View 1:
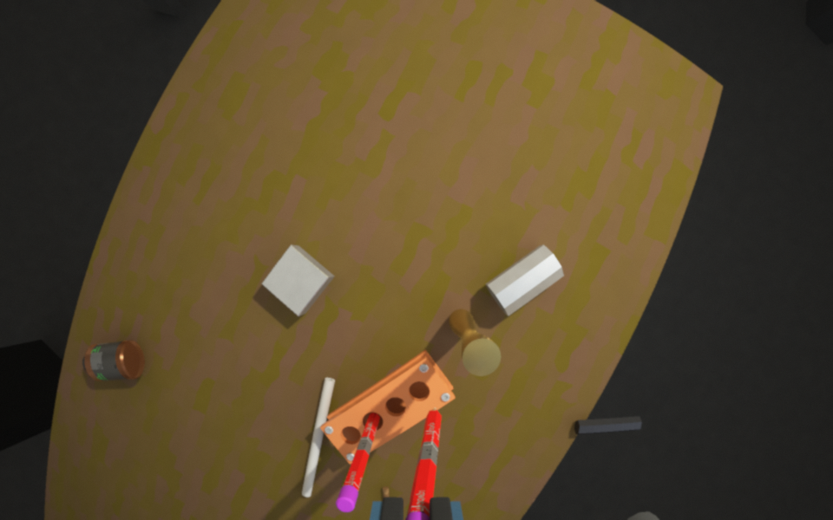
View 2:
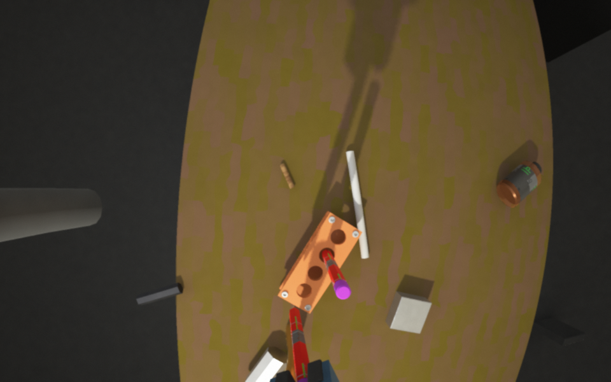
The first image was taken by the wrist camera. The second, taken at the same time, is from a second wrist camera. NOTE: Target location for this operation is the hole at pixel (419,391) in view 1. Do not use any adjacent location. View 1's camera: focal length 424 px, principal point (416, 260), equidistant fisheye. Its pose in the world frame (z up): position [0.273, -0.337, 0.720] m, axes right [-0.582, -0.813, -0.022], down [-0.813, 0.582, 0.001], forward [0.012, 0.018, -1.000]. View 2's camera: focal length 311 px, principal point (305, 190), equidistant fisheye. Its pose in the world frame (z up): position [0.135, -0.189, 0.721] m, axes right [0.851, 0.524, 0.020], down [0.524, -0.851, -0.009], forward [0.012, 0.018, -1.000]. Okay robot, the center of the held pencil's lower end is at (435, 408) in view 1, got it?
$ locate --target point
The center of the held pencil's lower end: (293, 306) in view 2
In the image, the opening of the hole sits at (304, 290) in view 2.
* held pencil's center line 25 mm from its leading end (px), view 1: (433, 421)
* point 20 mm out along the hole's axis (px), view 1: (418, 399)
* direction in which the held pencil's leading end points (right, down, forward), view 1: [0.09, 0.00, 1.00]
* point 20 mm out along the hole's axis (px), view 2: (304, 296)
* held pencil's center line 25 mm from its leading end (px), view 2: (294, 316)
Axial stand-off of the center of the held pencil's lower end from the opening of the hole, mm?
Can't tell exactly from this far: about 19 to 53 mm. A closer look would settle it.
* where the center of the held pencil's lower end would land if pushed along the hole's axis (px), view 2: (294, 294)
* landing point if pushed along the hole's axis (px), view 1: (434, 391)
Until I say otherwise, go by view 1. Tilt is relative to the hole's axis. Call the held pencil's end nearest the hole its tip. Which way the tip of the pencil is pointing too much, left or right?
It points too much to the right.
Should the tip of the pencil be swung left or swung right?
It should be swung left.
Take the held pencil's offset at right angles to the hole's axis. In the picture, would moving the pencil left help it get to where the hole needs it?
Yes
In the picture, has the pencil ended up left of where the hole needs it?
No
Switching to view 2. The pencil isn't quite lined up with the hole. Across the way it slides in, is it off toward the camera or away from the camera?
away
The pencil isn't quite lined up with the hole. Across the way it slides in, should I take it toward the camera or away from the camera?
toward
